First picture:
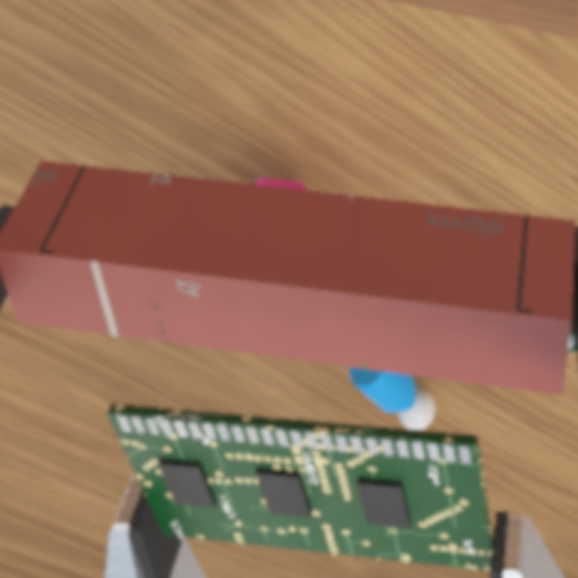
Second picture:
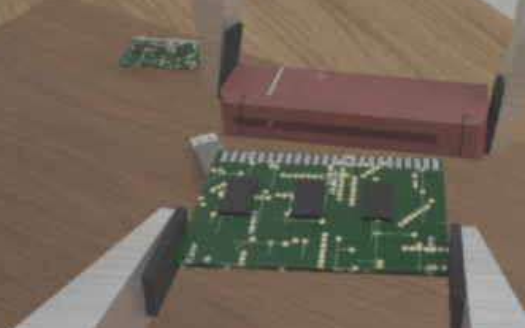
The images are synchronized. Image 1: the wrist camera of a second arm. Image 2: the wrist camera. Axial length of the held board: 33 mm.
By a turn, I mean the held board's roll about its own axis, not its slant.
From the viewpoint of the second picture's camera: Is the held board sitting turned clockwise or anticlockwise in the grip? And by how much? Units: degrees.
0°
